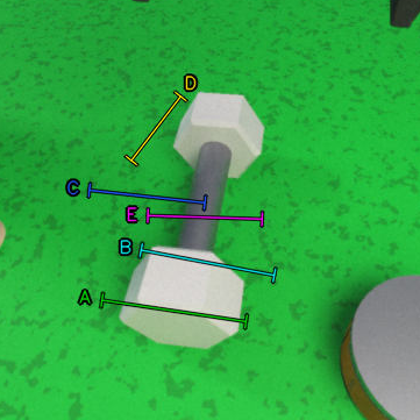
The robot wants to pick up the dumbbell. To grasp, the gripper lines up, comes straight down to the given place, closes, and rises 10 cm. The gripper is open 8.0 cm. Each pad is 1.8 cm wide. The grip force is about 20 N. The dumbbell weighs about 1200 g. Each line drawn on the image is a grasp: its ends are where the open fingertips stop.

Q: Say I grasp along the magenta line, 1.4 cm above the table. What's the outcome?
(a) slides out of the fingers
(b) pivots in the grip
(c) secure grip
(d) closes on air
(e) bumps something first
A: c
